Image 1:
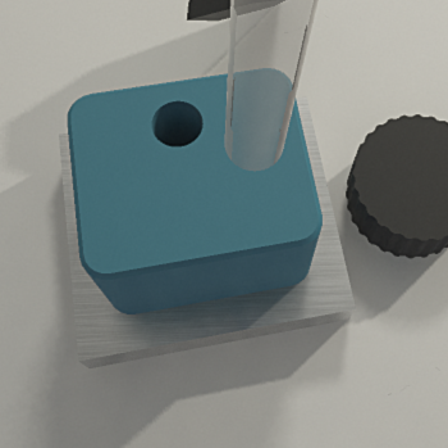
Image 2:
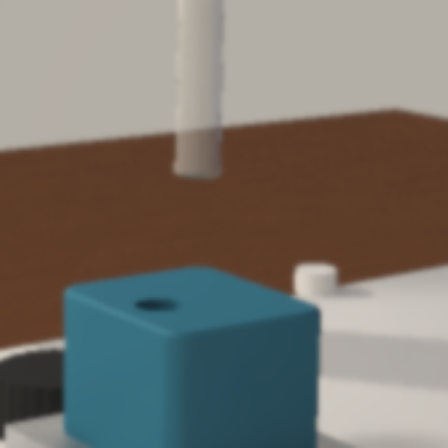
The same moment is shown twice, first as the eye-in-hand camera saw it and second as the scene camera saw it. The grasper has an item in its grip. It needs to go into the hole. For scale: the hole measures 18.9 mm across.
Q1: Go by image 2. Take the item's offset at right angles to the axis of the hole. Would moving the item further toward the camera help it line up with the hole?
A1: Yes
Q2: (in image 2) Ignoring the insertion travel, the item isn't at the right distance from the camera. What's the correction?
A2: Bring it closer to the camera.
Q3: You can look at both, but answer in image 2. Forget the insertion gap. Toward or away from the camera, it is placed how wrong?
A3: Too far away from the camera
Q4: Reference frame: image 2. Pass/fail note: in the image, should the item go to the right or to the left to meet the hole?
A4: To the left
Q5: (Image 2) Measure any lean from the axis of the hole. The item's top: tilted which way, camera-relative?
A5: Away from the camera.
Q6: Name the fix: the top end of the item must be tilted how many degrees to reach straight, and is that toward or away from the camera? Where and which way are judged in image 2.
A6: 3 degrees toward the camera
